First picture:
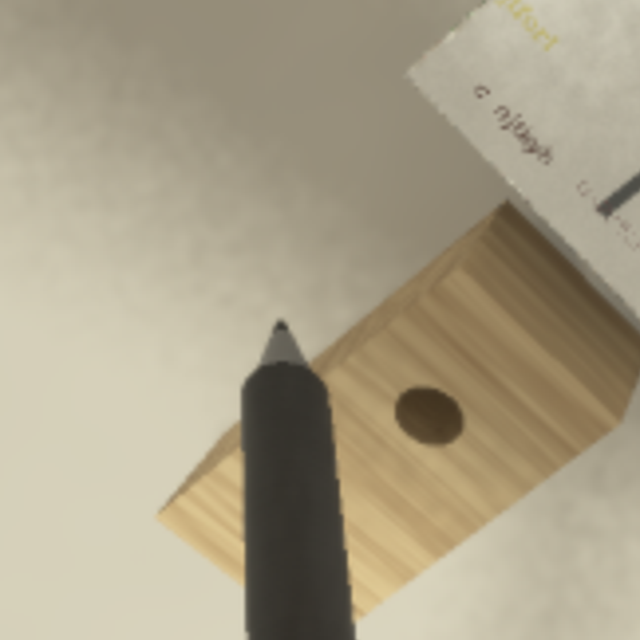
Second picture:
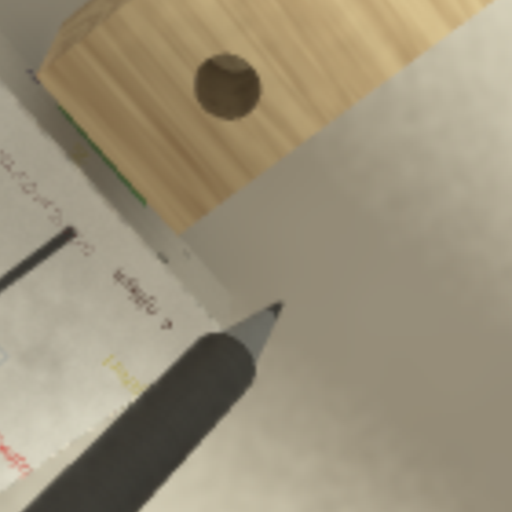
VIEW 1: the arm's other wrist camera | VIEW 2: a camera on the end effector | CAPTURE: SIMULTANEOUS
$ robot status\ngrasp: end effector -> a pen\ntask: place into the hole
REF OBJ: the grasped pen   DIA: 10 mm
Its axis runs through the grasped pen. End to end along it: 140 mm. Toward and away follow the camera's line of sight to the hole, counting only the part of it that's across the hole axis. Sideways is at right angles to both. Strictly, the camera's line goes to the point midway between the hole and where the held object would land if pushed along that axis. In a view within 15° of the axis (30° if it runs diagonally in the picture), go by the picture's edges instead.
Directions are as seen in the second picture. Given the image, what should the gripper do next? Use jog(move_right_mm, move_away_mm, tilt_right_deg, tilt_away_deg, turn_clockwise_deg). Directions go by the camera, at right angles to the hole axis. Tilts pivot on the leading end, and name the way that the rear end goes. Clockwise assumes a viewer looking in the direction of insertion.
jog(-11.0, -24.9, 20, 0, 0)
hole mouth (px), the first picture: (429, 416)
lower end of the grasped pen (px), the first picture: (280, 322)
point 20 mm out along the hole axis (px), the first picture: (391, 478)
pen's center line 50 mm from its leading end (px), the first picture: (293, 506)
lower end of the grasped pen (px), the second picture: (280, 304)
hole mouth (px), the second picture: (227, 87)
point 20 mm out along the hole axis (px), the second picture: (220, 131)
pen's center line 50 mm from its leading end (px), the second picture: (138, 452)
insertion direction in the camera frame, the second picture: [-0.07, -0.57, 0.82]
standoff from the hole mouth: 23.3 mm
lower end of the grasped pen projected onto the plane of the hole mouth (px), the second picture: (283, 243)
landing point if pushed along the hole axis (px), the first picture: (336, 258)
